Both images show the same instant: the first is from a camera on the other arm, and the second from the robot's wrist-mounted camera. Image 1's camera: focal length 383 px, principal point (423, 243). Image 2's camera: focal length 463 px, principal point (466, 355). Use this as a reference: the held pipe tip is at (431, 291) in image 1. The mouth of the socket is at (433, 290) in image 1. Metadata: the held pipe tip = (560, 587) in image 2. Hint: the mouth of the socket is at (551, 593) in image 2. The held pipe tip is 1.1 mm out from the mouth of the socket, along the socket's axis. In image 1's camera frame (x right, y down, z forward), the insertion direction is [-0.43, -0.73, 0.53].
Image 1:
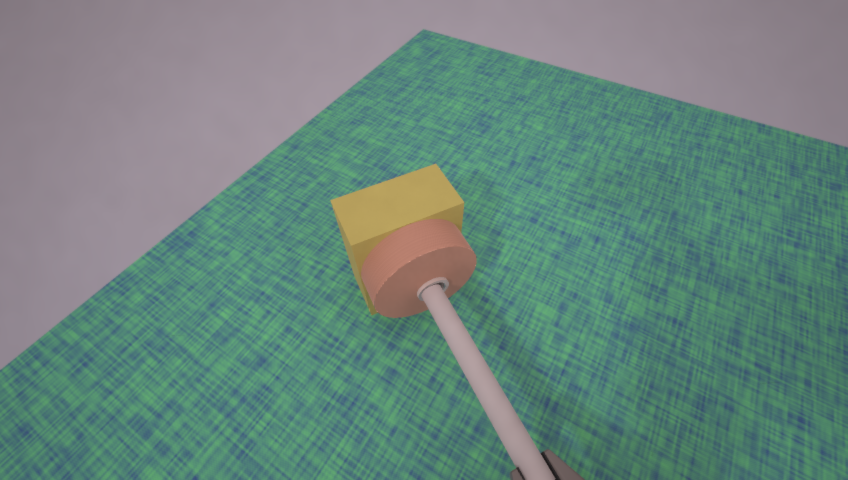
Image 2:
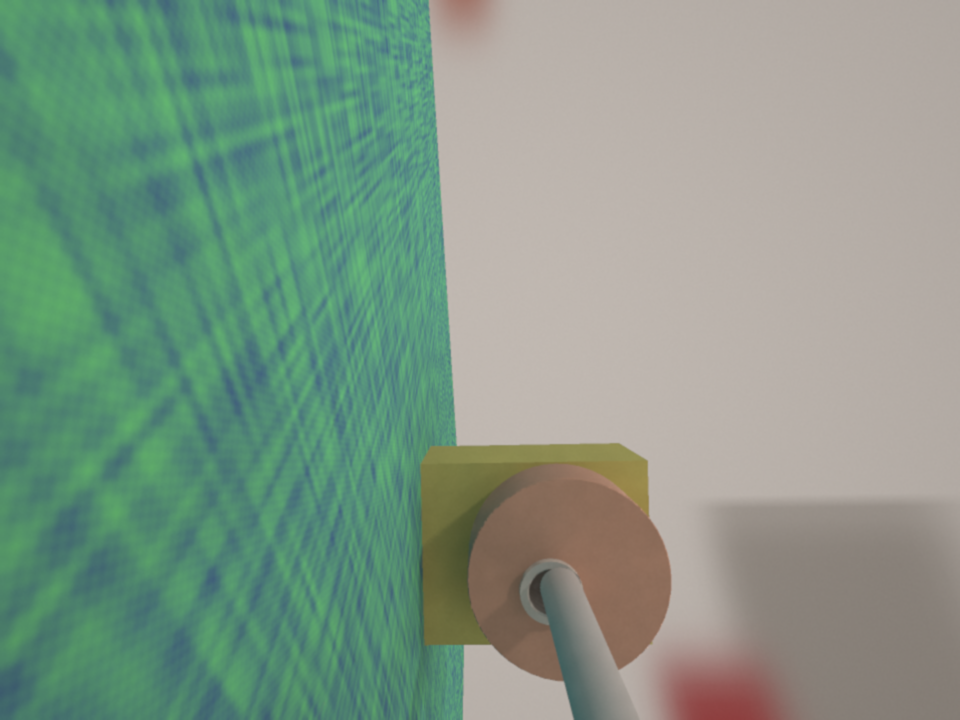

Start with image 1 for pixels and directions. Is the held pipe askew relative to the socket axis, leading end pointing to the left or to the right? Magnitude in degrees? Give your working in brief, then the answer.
Leading end at (431, 291)
50 mm back along its center line: (464, 350)
If it were straight, that would be at (464, 350)
The difference has a component of 0.9 px to the right
At about 1.5 px/mm, that's 0.9 / 1.5 = 0.6 mm
Its tail end leans asin(0.6 / 50) = 1° that way, so its leading end points to the left
Final answer: 1 deg left
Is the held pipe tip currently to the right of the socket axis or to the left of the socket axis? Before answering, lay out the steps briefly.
Leading end at (431, 291), socket at (433, 290)
Gap along the axis ≈ 1.1 mm
Pushed straight in, it lands at (430, 290)
Its miss has a component of 2.7 px to the left
Scale that way ≈ 1.34 px/mm
Offset = 2.7 / 1.34 = 2.0 mm
Final answer: Left
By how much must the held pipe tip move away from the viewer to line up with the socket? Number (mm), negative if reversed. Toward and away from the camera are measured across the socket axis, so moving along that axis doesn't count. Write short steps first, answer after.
Image 1: leading end at (431, 291), socket at (433, 290)
Image 2: leading end at (560, 587), socket at (551, 593)
Let g be the gap along the axis, d the offset away from image 1's camera, and s the offset to the right in image 1
s ≈ -2.0 mm
In image 1 it looks -0.7 mm out along the axis: 0.9 g + 0.43 d = -0.7
In image 2 it looks 3.9 mm across the axis (right is positive): -1.0 d - 0.03 s = 3.9
Solving: g = 1.1 mm, d = -3.8 mm
Final answer: 3.8
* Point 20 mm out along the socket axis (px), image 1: (446, 312)
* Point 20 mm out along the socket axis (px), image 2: (560, 621)
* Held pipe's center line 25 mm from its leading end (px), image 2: (572, 623)
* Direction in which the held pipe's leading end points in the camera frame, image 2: [0.03, 0.00, 1.00]
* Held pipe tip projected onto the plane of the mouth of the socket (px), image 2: (559, 586)
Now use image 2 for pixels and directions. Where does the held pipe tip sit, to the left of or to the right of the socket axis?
Right
